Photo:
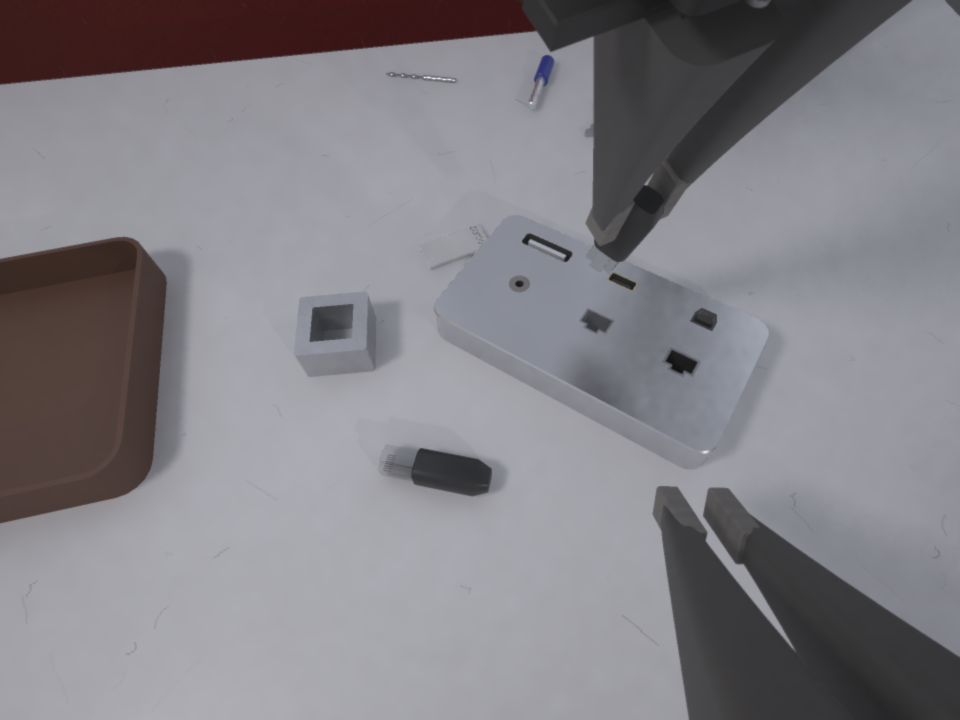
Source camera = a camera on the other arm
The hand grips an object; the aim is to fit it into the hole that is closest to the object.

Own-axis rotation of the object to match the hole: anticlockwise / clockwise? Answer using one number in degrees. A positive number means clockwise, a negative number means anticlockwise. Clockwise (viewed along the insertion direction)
-2.4

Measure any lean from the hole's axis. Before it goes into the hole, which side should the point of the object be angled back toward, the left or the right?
It should be angled back toward the right.

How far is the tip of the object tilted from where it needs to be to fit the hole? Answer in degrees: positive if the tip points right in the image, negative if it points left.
-13.4°

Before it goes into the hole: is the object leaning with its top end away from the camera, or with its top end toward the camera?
toward

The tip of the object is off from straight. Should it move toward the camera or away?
toward

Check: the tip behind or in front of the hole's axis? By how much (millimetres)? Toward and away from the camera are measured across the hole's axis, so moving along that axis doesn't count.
Behind, 1.2 mm

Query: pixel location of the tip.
(601, 259)

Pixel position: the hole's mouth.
(596, 320)

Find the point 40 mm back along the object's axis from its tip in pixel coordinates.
(640, 209)

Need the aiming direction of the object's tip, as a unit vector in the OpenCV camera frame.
[-0.13, 0.25, 0.96]

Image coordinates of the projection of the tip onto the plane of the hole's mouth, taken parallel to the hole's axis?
(589, 317)
